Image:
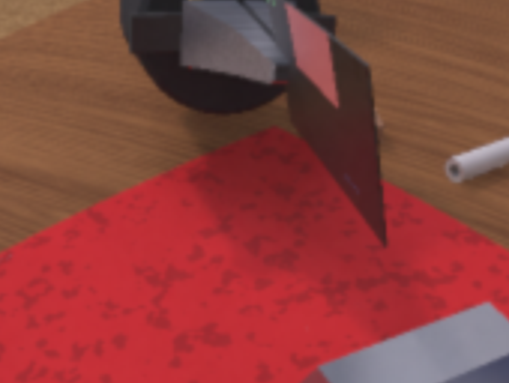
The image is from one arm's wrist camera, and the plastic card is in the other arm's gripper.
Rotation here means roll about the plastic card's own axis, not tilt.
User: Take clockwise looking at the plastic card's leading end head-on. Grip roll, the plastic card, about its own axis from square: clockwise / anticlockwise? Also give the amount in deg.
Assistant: Anticlockwise, 16.8 degrees
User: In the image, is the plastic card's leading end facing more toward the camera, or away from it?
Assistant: Toward
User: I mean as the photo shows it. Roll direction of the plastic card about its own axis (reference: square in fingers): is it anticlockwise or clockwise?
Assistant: Anticlockwise
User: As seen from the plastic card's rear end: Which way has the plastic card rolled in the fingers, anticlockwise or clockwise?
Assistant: Clockwise
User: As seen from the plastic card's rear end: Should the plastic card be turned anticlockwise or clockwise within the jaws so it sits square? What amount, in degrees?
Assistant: Anticlockwise, 16.8 degrees
